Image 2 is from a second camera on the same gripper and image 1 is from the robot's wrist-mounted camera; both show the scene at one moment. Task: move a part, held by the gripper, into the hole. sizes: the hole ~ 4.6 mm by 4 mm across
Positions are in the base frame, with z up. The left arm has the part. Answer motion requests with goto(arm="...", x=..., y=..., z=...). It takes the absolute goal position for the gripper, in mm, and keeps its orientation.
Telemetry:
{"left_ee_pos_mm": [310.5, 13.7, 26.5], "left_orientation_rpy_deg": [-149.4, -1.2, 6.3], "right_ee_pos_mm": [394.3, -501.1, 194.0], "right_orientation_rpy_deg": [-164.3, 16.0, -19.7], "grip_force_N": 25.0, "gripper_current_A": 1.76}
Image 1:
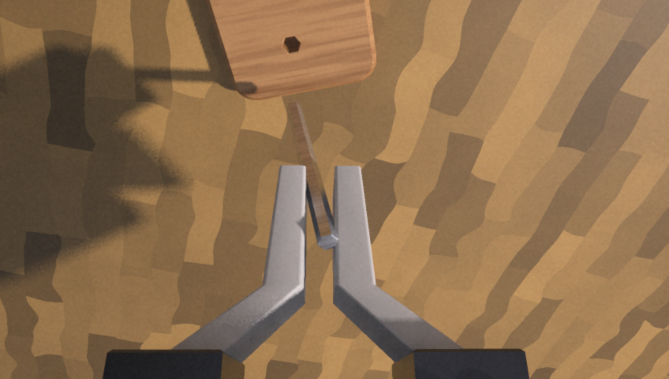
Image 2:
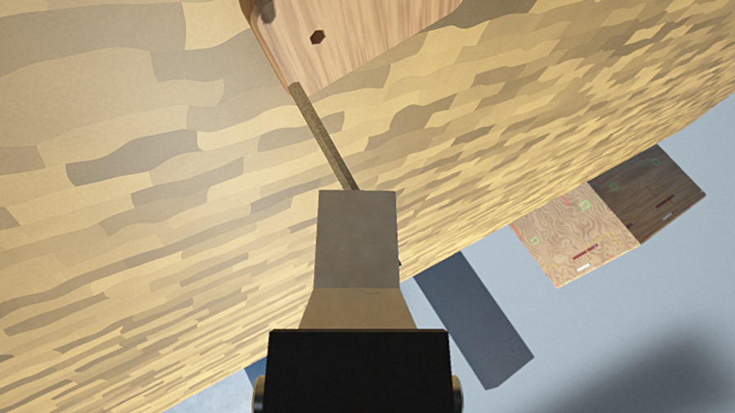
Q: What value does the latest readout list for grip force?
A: 25.0 N
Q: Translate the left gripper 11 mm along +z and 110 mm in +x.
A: goto(arm="left", x=420.5, y=13.7, z=37.5)
